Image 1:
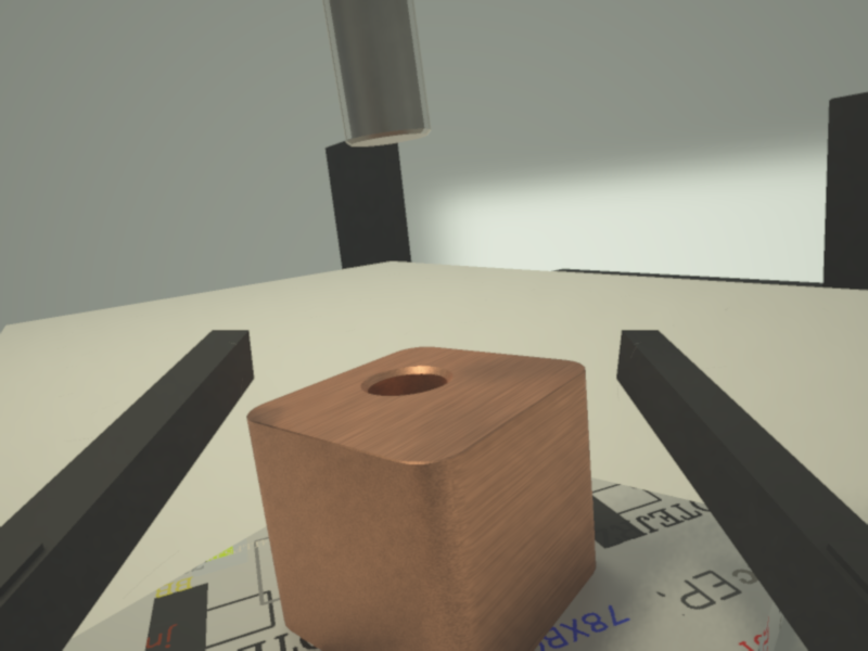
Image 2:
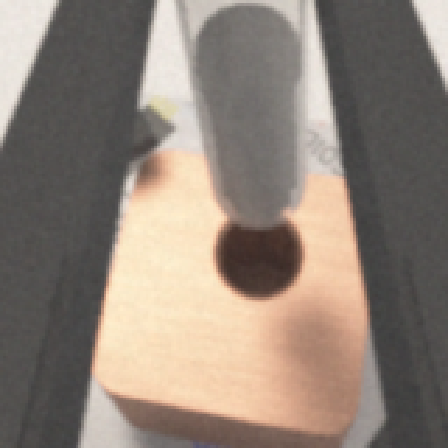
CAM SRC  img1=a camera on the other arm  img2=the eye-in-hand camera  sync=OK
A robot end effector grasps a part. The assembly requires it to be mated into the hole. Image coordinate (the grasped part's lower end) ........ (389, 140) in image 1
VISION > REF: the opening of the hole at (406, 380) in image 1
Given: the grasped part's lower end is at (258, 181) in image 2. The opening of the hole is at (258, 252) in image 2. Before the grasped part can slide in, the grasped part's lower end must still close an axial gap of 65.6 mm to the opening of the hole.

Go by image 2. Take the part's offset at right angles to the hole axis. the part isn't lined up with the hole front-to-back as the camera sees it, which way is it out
forward, toward the camera
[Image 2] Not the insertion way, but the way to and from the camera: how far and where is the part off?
3.3 mm too close to the camera
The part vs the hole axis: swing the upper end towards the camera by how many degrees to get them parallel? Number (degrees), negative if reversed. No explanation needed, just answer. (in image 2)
1
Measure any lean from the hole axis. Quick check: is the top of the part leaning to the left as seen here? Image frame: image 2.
Yes.
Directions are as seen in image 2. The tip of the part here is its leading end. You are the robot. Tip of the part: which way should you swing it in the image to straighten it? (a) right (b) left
b
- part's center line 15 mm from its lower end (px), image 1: (380, 79)
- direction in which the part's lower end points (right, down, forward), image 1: [0.14, 0.97, 0.22]
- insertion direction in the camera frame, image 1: [0.11, 0.97, 0.21]
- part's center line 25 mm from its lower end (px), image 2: (254, 136)
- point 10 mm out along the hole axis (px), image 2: (258, 241)
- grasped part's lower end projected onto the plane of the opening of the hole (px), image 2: (260, 264)
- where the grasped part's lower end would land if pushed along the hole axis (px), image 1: (417, 380)
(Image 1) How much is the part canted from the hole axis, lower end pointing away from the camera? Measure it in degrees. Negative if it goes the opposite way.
1
